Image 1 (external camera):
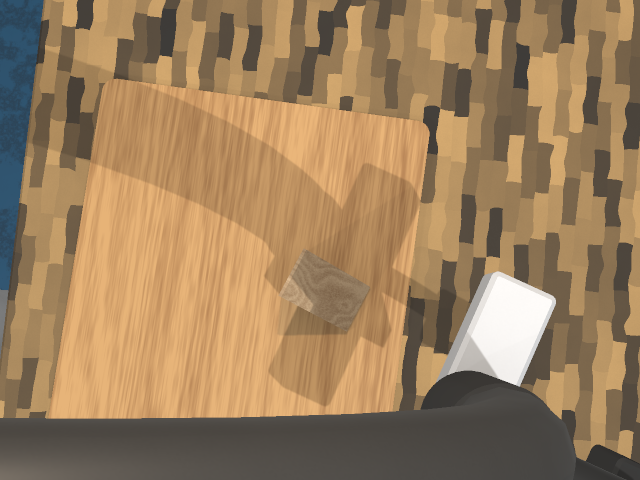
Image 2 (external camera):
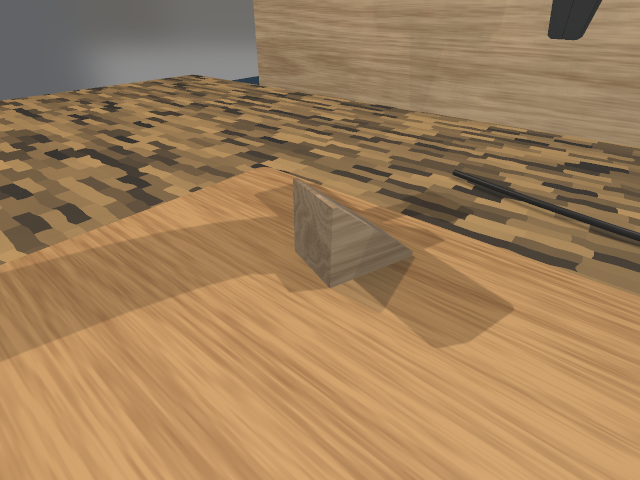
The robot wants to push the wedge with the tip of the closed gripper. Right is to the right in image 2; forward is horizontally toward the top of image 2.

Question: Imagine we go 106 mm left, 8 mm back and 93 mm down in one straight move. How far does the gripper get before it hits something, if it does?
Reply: About 116 mm
